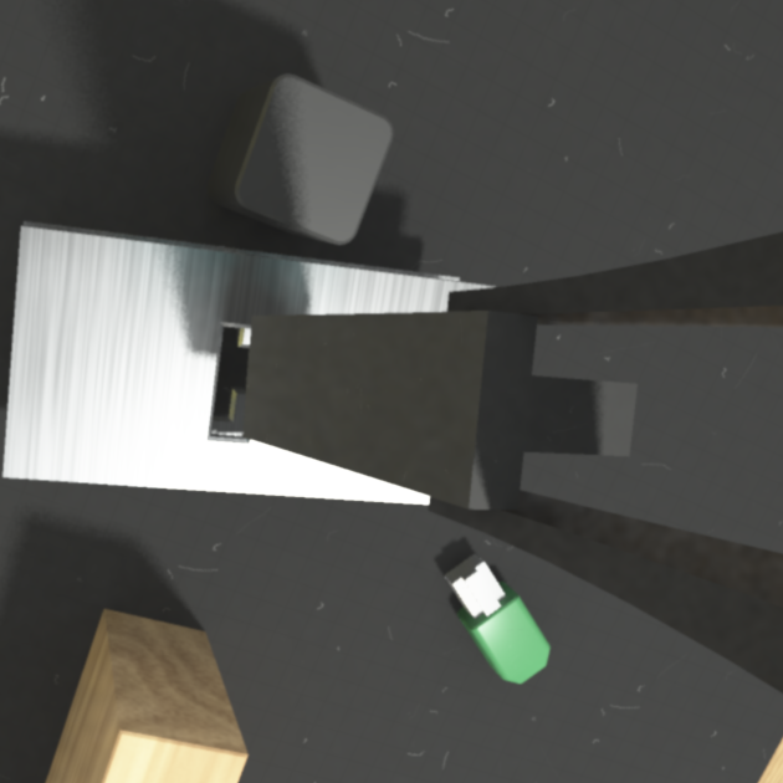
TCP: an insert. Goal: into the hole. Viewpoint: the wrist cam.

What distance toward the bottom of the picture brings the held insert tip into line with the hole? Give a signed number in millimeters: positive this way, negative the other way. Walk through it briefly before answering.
Tip at (302, 380), hole at (272, 387)
Gap along the axis ≈ 21.8 mm
Pushed straight in, it lands at (279, 362)
Its miss has a component of 25.4 px toward the top of the picture
Scale that way ≈ 4.2 px/mm
Offset = 25.4 / 4.2 = 6.0 mm
Answer: 6.0
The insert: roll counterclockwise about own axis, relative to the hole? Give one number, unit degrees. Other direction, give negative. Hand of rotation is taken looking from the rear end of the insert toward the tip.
1
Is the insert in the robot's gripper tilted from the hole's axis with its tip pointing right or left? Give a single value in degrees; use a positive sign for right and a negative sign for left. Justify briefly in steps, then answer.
Tip at (302, 380)
50 mm back along its center line: (426, 397)
If it were straight, that would be at (379, 442)
The difference has a component of 47.6 px right
At about 5.81 px/mm, that's 47.6 / 5.81 = 8.2 mm
Its rear end leans asin(8.2 / 50) = 9° that way, so its tip points left
Answer: -9
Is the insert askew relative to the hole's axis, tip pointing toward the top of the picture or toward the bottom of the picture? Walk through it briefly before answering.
Tip at (302, 380)
50 mm back along its center line: (426, 397)
If it were straight, that would be at (379, 442)
The difference has a component of 40.1 px toward the top of the picture
At about 5.95 px/mm, that's 40.1 / 5.95 = 6.7 mm
Its rear end leans asin(6.7 / 50) = 8° that way, so its tip points toward the bottom of the picture
Answer: Down
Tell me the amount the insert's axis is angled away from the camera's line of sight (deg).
24°
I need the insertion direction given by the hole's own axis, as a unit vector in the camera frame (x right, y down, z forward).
[-0.23, -0.26, 0.94]
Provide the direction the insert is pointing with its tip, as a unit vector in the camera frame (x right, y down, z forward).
[-0.38, -0.11, 0.92]
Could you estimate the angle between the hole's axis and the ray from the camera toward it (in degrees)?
18°
